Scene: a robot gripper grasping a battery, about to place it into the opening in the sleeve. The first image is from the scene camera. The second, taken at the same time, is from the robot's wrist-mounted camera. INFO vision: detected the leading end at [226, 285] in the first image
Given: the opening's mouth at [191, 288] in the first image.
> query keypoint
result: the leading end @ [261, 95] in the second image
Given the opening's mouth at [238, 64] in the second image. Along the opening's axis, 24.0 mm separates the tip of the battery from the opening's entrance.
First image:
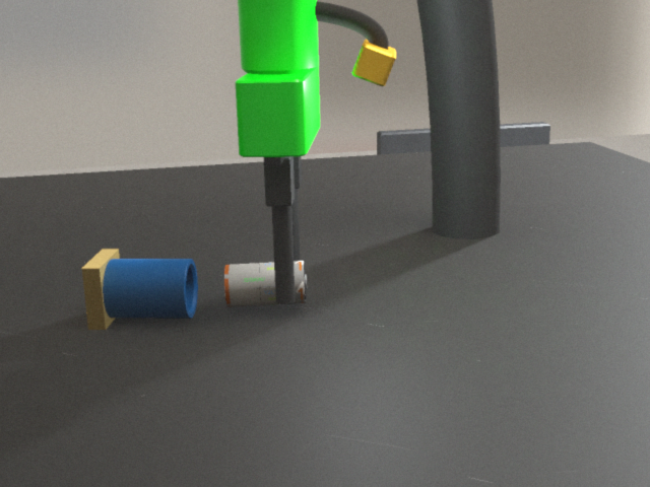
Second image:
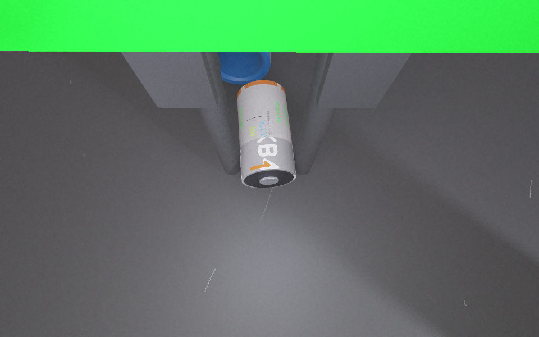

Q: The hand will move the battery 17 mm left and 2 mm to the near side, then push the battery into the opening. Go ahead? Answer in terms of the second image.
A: Not yet. Swing the battery's tail end 5° left, pivoting on its leading end. Then make that move, and push it straight in.
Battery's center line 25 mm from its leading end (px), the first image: [258, 284]
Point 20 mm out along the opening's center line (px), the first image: [217, 288]
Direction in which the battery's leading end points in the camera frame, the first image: [-1.00, 0.05, 0.00]
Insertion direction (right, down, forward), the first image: [-1.00, 0.00, 0.08]
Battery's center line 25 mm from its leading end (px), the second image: [264, 127]
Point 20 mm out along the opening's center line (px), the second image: [237, 87]
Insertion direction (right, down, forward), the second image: [0.00, -0.93, 0.37]
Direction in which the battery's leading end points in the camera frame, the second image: [-0.09, -0.92, 0.39]
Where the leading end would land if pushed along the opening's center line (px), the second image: [261, 67]
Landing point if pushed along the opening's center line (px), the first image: [196, 285]
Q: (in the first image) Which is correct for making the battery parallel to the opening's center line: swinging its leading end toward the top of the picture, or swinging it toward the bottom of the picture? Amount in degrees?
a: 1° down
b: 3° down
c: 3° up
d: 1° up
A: c
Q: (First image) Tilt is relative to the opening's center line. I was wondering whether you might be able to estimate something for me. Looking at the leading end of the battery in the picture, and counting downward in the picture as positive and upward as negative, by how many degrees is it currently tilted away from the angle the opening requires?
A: +3°
